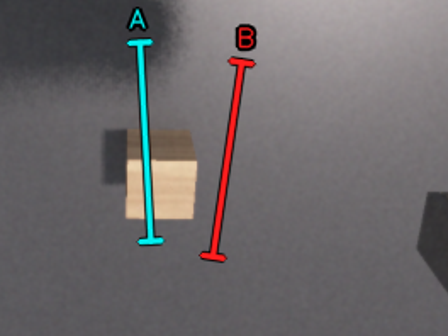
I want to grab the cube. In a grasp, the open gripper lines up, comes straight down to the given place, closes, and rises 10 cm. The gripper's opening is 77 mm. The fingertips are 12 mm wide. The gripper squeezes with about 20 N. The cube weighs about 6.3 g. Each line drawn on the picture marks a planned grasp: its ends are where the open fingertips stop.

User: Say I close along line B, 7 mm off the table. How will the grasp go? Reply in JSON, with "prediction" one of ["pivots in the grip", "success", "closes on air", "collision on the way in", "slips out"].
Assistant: {"prediction": "closes on air"}
